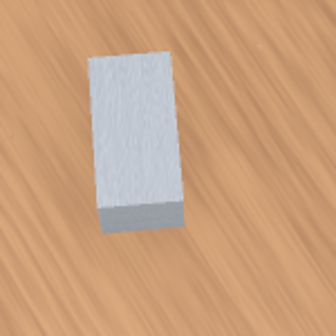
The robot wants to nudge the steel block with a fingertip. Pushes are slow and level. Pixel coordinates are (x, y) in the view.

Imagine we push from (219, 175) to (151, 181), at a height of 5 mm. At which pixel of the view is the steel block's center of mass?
(136, 142)

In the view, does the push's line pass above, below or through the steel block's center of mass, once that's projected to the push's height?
Below it

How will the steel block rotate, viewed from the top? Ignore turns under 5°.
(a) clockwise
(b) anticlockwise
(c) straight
a
